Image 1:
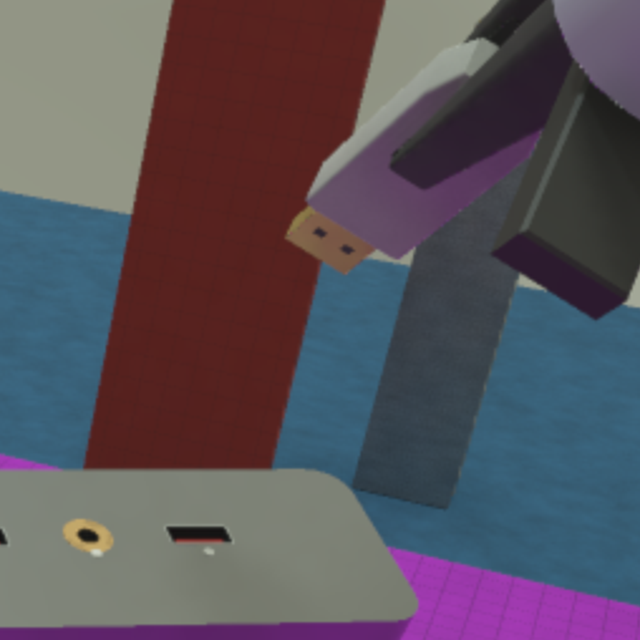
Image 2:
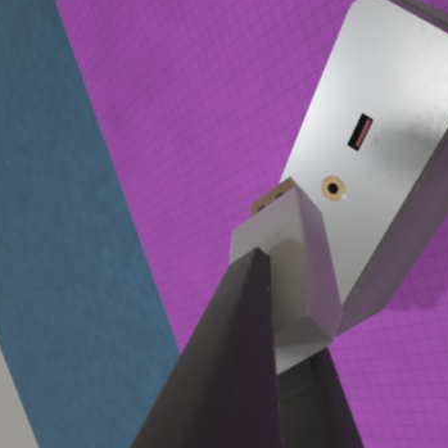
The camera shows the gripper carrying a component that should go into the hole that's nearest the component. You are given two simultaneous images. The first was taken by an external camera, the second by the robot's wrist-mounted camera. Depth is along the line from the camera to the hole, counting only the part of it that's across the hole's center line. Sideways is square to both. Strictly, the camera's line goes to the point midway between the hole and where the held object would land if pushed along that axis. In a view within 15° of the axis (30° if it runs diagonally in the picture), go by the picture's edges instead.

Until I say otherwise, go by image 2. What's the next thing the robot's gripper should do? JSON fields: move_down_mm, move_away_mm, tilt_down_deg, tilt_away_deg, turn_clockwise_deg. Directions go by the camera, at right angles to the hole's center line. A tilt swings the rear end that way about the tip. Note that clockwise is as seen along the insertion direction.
{"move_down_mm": -4.1, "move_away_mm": 0.0, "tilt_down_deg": -23, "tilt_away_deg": 20, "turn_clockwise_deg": -31}

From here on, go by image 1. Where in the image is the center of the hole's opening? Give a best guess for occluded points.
(199, 535)

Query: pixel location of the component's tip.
(319, 247)

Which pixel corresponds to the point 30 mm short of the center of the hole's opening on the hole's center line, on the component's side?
(251, 409)

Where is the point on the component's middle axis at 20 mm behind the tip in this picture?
(389, 187)

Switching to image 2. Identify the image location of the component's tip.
(275, 196)

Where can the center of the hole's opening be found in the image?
(360, 132)

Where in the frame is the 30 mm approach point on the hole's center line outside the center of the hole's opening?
(326, 150)

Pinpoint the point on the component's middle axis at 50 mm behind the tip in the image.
(284, 349)

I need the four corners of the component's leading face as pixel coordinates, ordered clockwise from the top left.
(249, 204), (290, 175), (302, 189), (262, 217)

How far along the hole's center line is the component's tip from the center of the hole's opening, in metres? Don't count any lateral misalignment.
0.066 m

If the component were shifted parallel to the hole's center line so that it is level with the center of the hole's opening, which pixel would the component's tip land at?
(365, 143)

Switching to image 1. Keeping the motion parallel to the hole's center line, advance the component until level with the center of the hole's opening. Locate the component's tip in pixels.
(194, 546)

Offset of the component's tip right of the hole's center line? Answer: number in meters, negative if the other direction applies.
0.000
